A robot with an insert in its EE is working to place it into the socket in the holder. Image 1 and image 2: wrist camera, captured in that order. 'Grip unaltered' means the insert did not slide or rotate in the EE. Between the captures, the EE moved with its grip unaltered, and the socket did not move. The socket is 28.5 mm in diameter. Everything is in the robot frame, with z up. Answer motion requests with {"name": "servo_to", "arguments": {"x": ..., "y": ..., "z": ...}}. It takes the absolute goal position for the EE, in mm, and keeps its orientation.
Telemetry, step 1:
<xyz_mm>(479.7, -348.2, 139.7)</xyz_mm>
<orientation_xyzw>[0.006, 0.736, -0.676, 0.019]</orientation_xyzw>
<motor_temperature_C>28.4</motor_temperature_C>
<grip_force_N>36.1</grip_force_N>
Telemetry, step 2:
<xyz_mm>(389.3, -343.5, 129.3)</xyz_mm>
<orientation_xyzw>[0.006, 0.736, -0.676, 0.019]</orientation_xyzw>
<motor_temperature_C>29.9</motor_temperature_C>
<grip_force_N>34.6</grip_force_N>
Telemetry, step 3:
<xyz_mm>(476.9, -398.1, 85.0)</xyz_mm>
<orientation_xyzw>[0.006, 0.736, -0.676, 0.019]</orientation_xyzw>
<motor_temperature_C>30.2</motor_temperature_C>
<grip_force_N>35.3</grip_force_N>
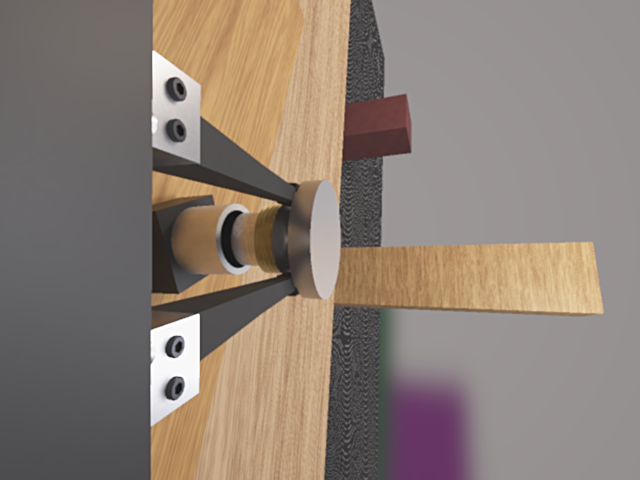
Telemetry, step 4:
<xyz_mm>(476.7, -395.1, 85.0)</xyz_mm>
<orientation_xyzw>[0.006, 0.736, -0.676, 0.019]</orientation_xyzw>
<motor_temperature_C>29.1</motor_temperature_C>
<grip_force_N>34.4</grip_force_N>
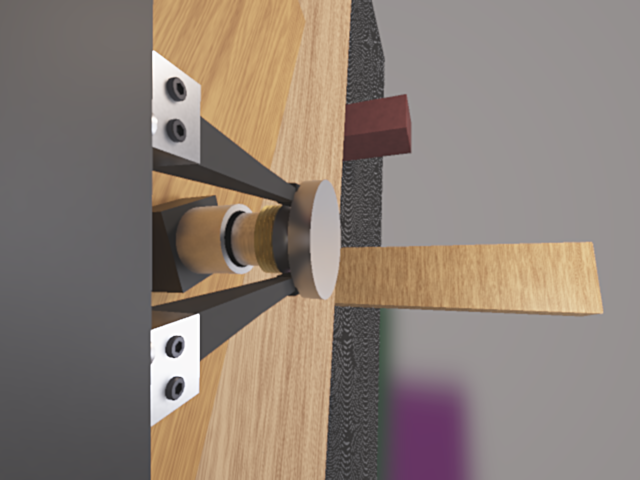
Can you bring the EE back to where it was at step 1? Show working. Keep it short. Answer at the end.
Now at (476.7, -395.1, 85.0)
Move by (3.0, 46.9, 54.7)
x: 476.7 + 3.0 = 479.7
y: -395.1 + 46.9 = -348.2
z: 85.0 + 54.7 = 139.7
So: {"name": "servo_to", "arguments": {"x": 479.7, "y": -348.2, "z": 139.7}}
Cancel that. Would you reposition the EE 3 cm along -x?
{"name": "servo_to", "arguments": {"x": 446.7, "y": -395.1, "z": 85.0}}
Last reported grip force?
34.4 N
